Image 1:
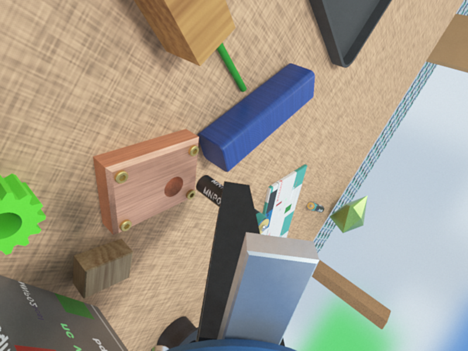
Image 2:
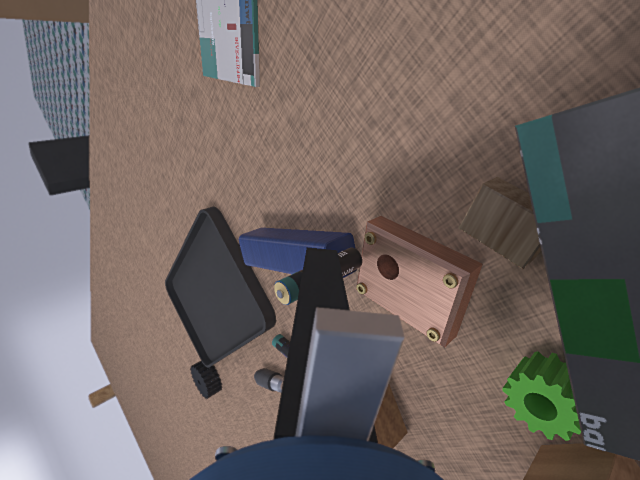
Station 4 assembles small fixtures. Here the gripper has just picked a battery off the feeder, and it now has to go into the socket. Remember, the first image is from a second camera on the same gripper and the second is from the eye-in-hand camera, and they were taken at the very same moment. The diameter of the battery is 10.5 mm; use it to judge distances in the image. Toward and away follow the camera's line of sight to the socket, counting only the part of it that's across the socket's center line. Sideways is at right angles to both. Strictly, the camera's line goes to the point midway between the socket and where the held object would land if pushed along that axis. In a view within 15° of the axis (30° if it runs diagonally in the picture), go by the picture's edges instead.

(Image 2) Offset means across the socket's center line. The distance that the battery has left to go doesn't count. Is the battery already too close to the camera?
No
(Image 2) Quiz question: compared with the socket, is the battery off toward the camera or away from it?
Away from it
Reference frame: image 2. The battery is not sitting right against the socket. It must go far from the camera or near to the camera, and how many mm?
Near to the camera, by 10 mm.
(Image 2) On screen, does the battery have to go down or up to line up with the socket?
Down
